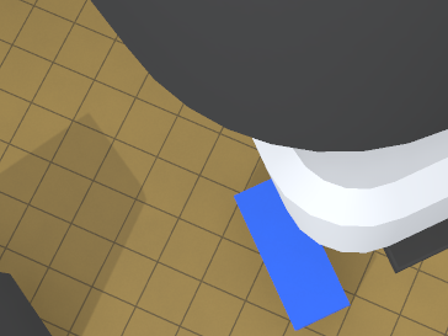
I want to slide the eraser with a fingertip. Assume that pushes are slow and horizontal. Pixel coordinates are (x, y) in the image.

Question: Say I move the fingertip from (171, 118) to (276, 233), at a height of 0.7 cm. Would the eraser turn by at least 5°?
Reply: No.
